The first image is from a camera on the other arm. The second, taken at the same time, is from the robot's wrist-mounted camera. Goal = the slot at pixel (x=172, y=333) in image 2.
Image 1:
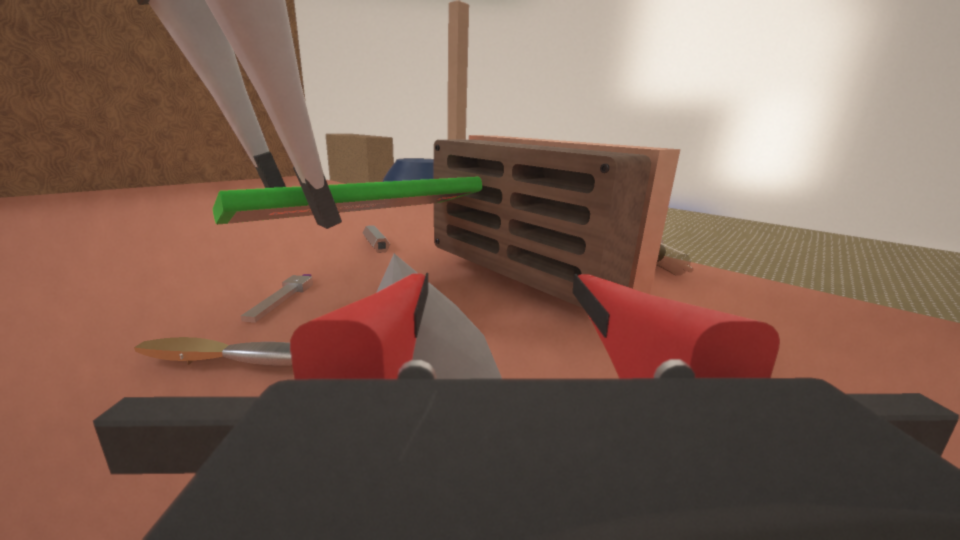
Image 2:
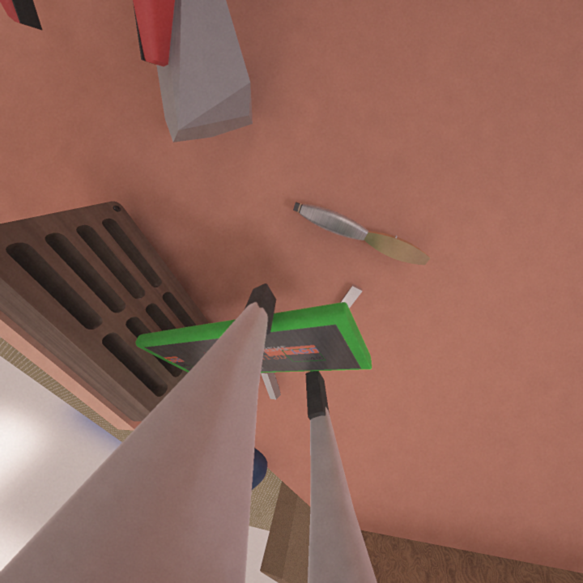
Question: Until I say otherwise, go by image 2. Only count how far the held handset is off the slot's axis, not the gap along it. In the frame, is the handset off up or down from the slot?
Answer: down

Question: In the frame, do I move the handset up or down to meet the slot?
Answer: up

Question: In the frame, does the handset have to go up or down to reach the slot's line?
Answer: It has to go up in the frame.

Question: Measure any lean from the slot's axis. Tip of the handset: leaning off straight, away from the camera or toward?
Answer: Toward

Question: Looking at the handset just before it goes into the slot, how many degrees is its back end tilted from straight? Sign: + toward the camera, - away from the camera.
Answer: -2°

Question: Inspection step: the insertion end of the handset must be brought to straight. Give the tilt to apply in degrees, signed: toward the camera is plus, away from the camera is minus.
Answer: -2°

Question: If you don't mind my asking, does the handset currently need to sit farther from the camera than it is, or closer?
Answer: farther

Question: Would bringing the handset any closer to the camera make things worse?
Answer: Yes

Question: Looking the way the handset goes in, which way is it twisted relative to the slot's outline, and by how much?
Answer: Counterclockwise, 19°

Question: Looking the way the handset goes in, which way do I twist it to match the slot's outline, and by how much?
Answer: Clockwise, 19°

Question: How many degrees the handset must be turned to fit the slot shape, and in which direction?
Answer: 19° clockwise

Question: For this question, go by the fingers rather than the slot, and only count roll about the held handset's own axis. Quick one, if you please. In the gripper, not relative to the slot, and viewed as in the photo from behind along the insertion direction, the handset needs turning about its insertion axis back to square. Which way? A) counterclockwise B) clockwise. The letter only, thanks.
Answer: B

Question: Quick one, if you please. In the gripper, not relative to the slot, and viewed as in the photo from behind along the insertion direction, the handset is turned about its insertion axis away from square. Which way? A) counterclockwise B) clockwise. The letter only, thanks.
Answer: A

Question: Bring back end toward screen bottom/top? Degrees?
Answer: Toward screen top, 3°

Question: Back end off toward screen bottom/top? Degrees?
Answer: Toward screen bottom, 3°
